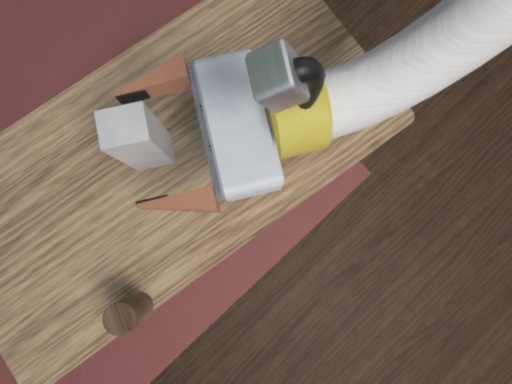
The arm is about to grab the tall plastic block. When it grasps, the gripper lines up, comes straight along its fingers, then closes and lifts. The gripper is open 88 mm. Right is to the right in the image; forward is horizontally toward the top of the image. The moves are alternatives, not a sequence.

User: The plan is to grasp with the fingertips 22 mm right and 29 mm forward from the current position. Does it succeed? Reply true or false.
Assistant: false

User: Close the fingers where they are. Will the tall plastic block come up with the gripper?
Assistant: Yes.

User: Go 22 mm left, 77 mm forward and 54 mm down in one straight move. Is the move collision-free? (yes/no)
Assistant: no

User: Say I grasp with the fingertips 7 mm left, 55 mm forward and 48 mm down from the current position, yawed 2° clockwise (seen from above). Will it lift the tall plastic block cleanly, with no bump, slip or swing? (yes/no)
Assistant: no

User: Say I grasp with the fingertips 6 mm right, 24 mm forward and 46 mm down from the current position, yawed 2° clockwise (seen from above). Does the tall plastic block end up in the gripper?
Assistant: Yes.

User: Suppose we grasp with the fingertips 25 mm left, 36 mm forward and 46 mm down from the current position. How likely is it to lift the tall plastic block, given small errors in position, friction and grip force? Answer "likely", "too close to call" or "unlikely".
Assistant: likely

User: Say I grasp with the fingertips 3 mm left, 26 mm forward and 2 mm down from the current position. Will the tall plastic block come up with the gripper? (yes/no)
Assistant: yes

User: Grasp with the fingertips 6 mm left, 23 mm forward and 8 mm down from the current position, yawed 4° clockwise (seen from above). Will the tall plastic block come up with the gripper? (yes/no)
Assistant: yes

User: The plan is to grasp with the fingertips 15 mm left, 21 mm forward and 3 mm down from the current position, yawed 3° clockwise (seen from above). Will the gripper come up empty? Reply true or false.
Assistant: false
